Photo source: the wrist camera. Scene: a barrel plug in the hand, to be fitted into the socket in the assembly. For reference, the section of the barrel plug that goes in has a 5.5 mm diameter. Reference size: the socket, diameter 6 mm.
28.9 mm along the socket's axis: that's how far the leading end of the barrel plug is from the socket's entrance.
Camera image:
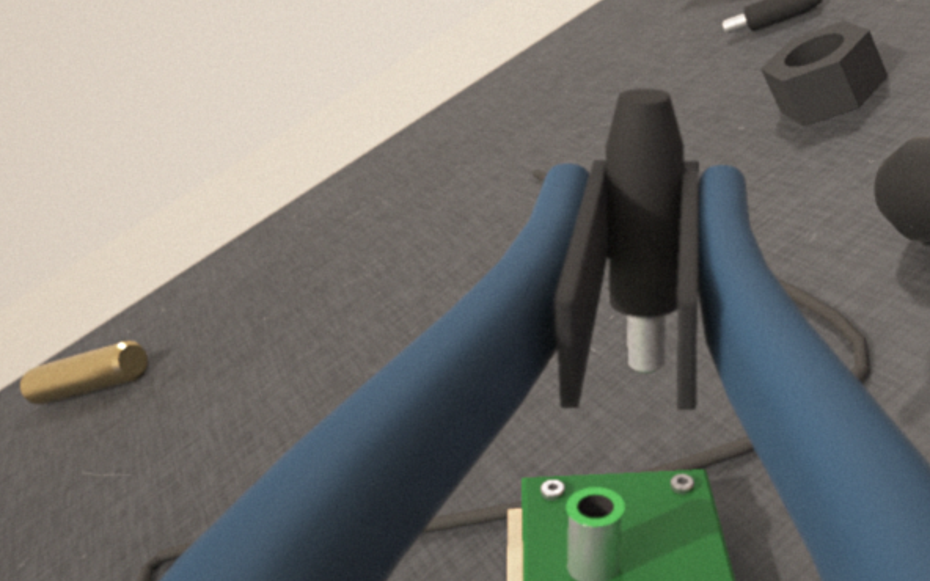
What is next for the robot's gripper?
Swing the barrel plug's rear end 3° to the right, pivoting on its tip. Shift the barrel plug 7 mm to the left and 4 mm further from the camera. Then guide it straight in.
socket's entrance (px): [595, 506]
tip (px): [647, 366]
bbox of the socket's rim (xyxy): [576, 494, 614, 519]
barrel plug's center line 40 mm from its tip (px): [644, 106]
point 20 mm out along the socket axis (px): [599, 401]
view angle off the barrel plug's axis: 58°
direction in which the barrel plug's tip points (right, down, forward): [0.00, 0.93, 0.36]
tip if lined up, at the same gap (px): [600, 351]
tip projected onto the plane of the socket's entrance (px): [638, 523]
